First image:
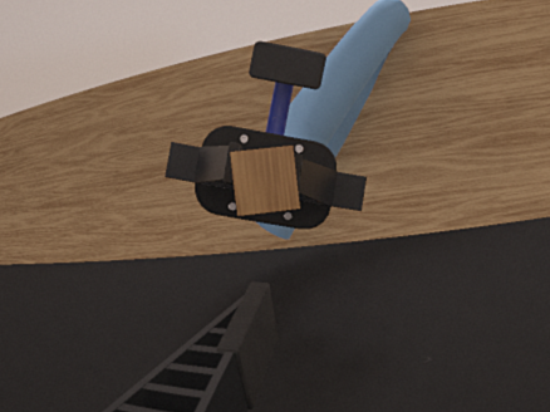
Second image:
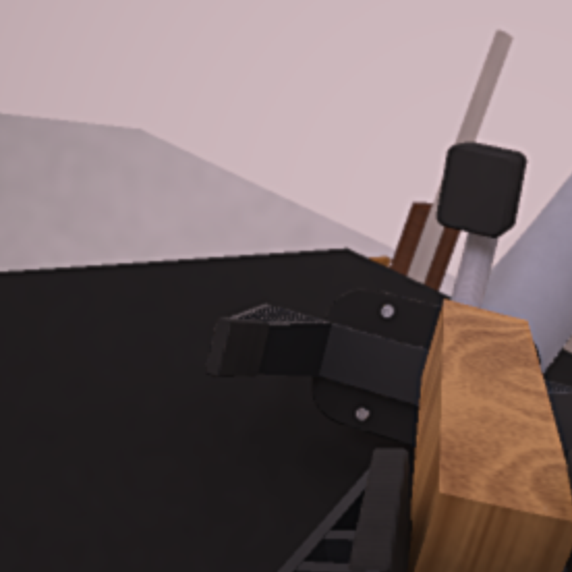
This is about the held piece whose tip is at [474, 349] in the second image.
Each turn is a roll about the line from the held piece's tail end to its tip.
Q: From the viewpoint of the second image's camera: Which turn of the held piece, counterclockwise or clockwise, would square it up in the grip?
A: counterclockwise
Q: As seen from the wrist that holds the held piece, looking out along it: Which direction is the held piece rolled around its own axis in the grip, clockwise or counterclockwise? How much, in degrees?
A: 16° clockwise
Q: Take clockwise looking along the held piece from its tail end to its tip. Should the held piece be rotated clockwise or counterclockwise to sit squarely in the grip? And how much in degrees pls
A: 16° counterclockwise
